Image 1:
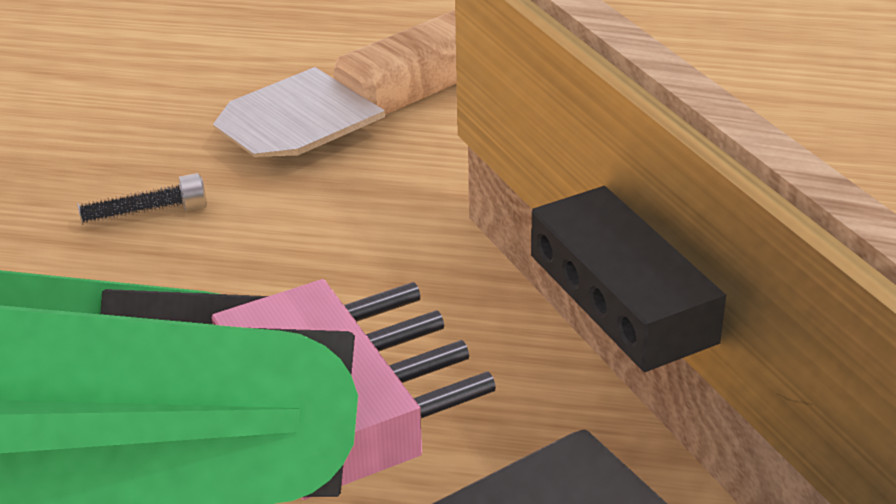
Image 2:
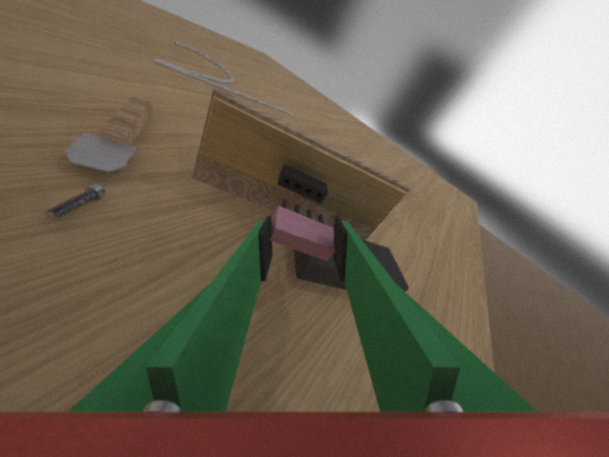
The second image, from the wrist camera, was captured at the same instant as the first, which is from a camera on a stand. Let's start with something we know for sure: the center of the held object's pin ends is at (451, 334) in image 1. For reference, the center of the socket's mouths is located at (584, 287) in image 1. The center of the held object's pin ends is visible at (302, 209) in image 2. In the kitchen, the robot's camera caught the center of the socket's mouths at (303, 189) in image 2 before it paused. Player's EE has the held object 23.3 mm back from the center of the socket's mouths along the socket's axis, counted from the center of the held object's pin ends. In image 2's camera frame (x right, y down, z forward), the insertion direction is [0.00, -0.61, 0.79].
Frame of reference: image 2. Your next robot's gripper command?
It's lined up and straight, so guide it straight in.
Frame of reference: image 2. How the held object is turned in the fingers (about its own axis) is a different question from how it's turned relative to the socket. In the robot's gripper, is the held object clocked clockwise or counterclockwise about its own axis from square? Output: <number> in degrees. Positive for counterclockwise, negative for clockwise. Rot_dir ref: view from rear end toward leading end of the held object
-27
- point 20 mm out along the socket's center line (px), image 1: (471, 327)
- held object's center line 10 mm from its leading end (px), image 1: (391, 355)
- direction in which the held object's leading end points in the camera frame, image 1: [0.89, -0.29, 0.36]
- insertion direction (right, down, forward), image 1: [0.89, -0.29, 0.36]
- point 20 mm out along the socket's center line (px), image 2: (303, 205)
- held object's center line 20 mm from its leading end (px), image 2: (302, 230)
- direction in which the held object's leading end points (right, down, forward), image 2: [0.00, -0.61, 0.79]
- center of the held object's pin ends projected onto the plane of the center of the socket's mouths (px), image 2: (302, 189)
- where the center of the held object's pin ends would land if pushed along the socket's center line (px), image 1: (584, 288)
